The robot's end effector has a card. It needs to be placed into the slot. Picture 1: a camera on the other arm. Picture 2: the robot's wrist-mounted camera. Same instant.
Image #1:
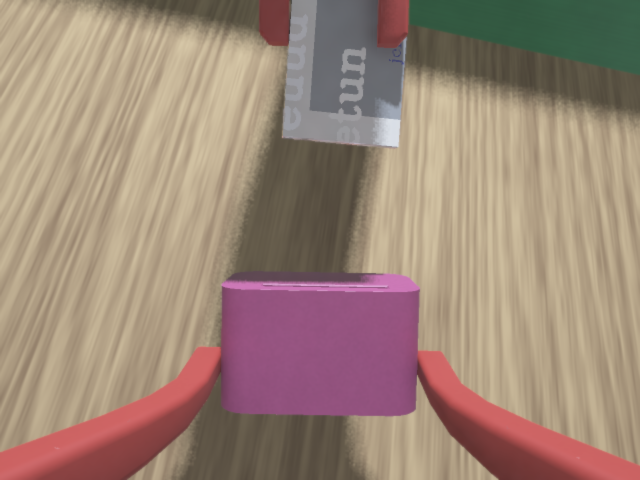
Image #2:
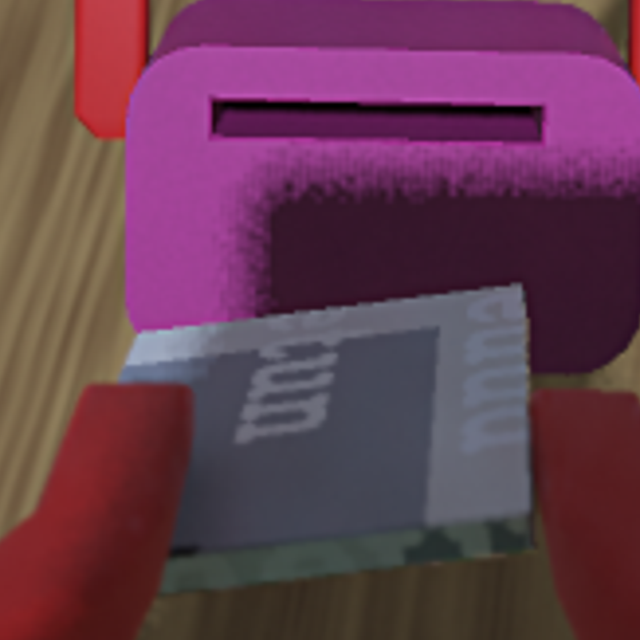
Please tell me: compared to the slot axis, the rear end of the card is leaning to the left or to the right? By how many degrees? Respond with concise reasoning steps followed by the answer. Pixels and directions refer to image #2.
Leading end at (332, 323)
30 mm back along its center line: (286, 543)
If it were straight, that would be at (320, 515)
The difference has a component of 33.4 px to the left
At about 20.69 px/mm, that's 33.4 / 20.69 = 1.6 mm
Its rear end leans asin(1.6 / 30) = 3° that way, so its leading end points to the right
So: 3° left

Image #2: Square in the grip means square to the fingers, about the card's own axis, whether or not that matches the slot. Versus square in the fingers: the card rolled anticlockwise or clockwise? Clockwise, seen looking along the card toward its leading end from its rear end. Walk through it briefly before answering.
Across its leading end, its midline runs from (142, 347) to (524, 299)
Square in the fingers, that would run from (139, 317) to (526, 330)
So it's rolled about 10° anticlockwise
So: anticlockwise

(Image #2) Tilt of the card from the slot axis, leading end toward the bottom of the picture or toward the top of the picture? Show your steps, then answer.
Leading end at (332, 323)
30 mm back along its center line: (286, 543)
If it were straight, that would be at (320, 515)
The difference has a component of 28.8 px toward the bottom of the picture
At about 19.76 px/mm, that's 28.8 / 19.76 = 1.5 mm
Its rear end leans asin(1.5 / 30) = 3° that way, so its leading end points toward the top of the picture
So: up

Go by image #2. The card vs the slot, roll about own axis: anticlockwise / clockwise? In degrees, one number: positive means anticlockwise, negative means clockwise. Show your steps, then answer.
Across its leading end, its midline runs from (142, 347) to (524, 299)
Matched to the slot, that would run from (139, 316) to (526, 330)
So it's rolled about 10° anticlockwise
So: 10

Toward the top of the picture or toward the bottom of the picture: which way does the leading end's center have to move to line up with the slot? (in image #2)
up

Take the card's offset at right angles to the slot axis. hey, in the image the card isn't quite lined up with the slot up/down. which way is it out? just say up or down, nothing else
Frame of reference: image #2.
down
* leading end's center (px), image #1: (340, 143)
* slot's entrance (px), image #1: (325, 285)
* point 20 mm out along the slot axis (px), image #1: (326, 184)
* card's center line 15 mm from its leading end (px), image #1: (345, 69)
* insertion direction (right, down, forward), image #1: [-0.02, 1.00, 0.08]
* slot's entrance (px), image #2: (377, 122)
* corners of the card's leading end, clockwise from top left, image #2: (139, 331), (522, 283), (527, 315), (145, 363)
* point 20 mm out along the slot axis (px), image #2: (377, 188)
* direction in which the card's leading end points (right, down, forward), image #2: [0.04, -0.18, 0.98]
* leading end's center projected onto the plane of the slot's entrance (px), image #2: (340, 206)
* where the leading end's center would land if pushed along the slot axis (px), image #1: (337, 281)
